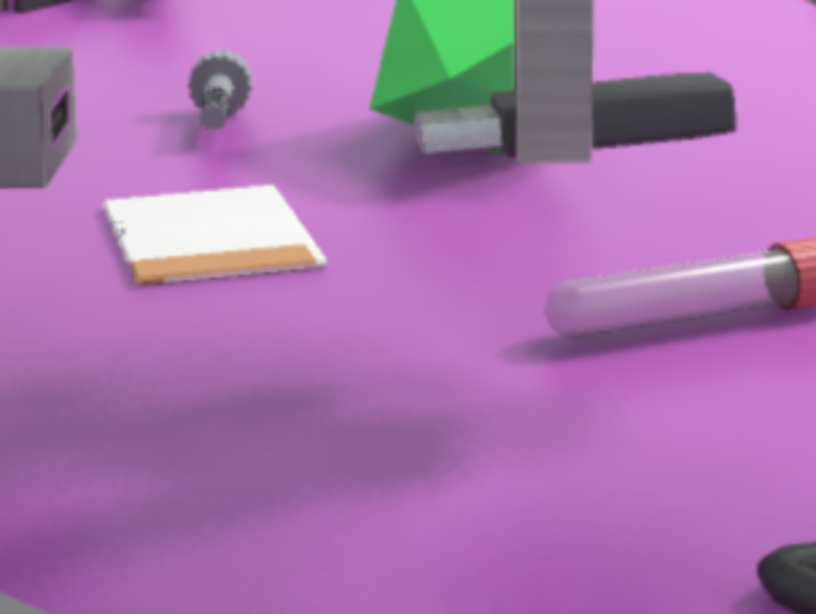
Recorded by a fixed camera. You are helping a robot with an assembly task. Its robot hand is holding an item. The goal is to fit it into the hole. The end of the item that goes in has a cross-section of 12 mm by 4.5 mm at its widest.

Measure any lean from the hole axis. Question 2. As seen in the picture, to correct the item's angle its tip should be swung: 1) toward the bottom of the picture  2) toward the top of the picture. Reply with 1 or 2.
2

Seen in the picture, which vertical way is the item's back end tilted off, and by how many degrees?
Up, 7°

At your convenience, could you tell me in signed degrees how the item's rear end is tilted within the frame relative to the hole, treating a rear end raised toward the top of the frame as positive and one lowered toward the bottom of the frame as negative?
+7°

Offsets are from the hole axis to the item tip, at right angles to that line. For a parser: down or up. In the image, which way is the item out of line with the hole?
down

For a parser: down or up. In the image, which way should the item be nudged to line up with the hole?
up

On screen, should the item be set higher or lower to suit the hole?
higher

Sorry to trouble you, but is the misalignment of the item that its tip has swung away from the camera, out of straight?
No

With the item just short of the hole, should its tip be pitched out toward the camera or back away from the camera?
Back away from the camera

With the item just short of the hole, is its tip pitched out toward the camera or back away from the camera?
Out toward the camera
